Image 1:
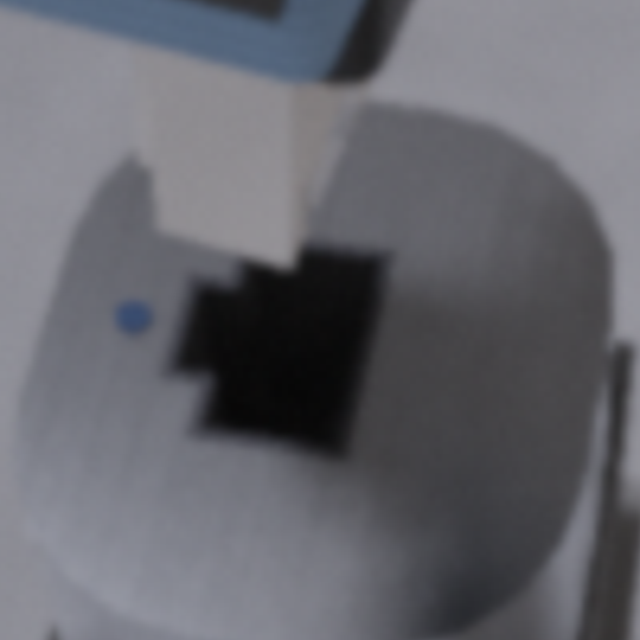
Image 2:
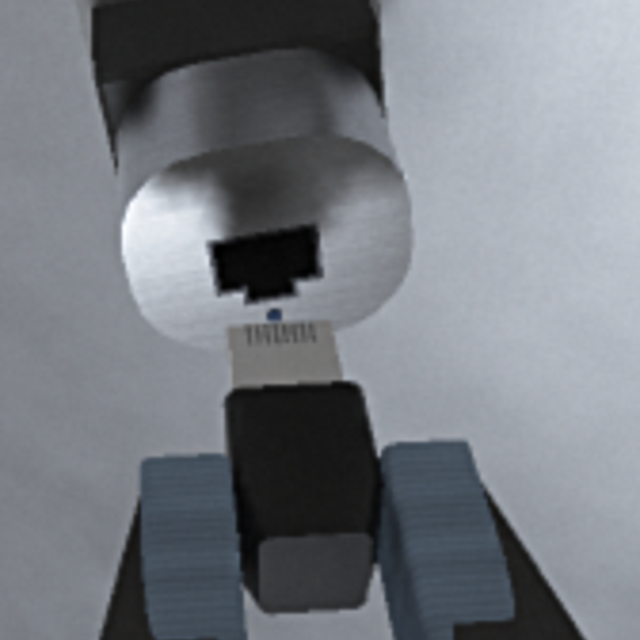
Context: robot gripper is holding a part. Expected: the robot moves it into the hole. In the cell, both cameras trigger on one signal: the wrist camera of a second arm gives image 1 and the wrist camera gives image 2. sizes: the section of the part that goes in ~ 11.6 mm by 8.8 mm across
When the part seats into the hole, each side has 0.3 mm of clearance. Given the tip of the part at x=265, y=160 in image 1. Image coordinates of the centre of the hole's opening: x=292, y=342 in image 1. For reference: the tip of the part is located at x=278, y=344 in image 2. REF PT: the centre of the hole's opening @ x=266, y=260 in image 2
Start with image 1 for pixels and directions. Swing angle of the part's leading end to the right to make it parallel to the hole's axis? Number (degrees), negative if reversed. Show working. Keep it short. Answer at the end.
Leading end at x=265, y=160
10 mm back along its center line: x=264, y=21
If it were straight, that would be at x=252, y=23
The difference has a component of 12.3 px to the right
At about 22.3 px/mm, that's 12.3 / 22.3 = 0.6 mm
Its rear end leans asin(0.6 / 10) = 3° that way, so its leading end points to the left
Final answer: 3

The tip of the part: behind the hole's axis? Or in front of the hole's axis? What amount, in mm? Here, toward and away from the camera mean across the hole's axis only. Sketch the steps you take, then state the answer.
Image 1: leading end at x=265, y=160, hole at x=292, y=342
Image 2: leading end at x=278, y=344, hole at x=266, y=260
Let g be the gap along the axis, d the offset away from image 1's camera, and s the offset to the right in image 1
s ≈ -0.5 mm
In image 1 it looks 8.8 mm out along the axis: 0.56 g + 0.83 d = 8.8
In image 2 it looks -0.4 mm across the axis (right is positive): -0.97 d - 0.26 s = -0.4
Solving: g = 14.9 mm, d = 0.5 mm
Final answer: behind, 0.5 mm

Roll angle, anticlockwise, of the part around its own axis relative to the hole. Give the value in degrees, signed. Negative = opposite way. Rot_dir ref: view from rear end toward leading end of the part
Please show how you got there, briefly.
Across its leading end, its midline runs from x=179, y=136 to x=352, y=184
Matched to the hole, that would run from x=176, y=145 to x=355, y=175
So it's rolled about 7° clockwise
Final answer: -7

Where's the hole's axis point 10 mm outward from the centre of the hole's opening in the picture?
x=282, y=228

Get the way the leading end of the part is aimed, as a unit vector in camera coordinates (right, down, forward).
[-0.08, 0.53, 0.84]

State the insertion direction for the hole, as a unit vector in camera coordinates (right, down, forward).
[-0.03, 0.52, 0.85]

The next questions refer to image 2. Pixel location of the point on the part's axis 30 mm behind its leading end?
x=308, y=539

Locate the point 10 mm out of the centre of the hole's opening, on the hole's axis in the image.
x=276, y=312

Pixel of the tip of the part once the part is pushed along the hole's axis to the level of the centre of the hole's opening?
x=263, y=265

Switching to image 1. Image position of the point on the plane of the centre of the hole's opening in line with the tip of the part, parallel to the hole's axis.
x=282, y=334

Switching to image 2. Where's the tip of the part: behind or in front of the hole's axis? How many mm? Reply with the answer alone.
behind, 0.6 mm

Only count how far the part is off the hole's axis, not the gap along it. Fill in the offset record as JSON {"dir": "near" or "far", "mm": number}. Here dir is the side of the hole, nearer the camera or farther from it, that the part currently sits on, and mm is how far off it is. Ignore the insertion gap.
{"dir": "far", "mm": 0.6}
